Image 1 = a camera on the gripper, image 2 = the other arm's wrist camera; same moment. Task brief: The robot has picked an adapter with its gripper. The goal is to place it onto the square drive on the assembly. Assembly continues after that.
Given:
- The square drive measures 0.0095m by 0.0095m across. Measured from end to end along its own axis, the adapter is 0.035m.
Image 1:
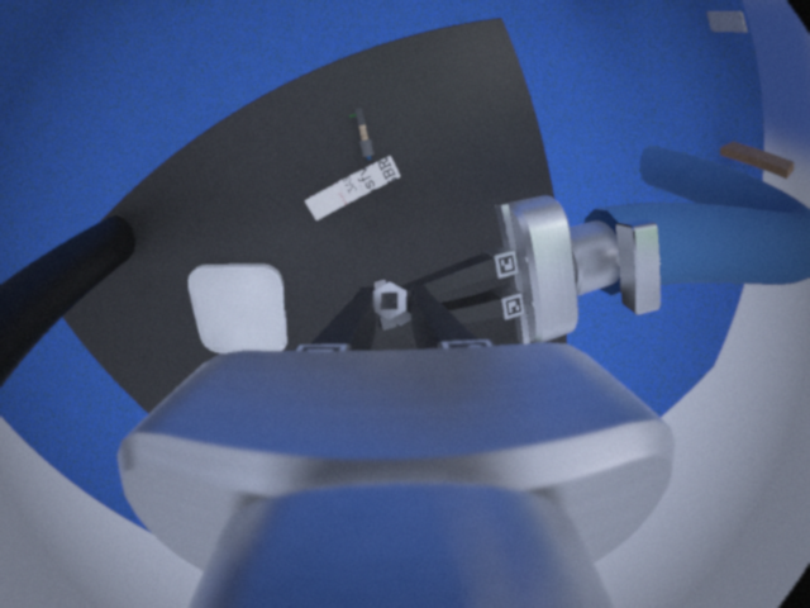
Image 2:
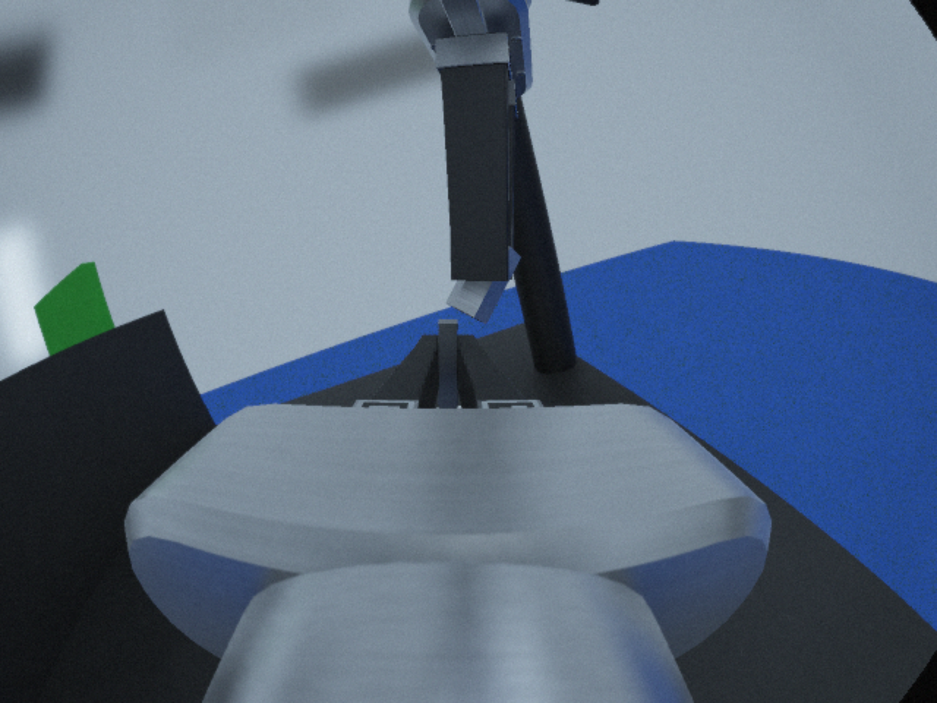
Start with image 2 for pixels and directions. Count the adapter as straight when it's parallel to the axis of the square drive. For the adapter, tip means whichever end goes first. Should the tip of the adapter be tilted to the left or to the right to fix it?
The tip should be tilted to the right.

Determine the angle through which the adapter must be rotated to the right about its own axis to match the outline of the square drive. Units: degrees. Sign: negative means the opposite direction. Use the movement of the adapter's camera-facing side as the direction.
14.5

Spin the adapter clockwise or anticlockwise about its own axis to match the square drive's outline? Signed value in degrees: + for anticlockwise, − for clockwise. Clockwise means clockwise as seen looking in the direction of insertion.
14.5

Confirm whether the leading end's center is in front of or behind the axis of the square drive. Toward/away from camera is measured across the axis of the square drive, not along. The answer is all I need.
In front

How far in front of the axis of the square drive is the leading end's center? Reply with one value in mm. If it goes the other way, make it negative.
10.3

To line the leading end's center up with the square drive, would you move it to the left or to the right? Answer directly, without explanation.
Left

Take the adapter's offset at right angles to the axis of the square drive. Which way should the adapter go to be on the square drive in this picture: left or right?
left

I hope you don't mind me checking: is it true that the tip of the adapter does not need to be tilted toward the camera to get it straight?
Yes
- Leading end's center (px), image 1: [400, 309]
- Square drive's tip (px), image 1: [388, 322]
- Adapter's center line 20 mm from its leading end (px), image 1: [394, 305]
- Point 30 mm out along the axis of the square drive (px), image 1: [391, 338]
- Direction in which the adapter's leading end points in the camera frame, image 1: [0.23, 0.17, 0.96]
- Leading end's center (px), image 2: [465, 313]
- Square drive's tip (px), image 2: [448, 321]
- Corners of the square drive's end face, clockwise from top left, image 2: [438, 319], [457, 319], [457, 323], [438, 323]
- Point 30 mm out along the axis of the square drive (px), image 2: [448, 259]
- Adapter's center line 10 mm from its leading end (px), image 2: [475, 294]
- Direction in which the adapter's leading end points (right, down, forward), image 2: [-0.46, 0.88, 0.09]
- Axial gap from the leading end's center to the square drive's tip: 5.8 mm
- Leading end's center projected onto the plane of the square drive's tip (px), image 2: [465, 326]
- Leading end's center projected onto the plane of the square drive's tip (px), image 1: [400, 307]
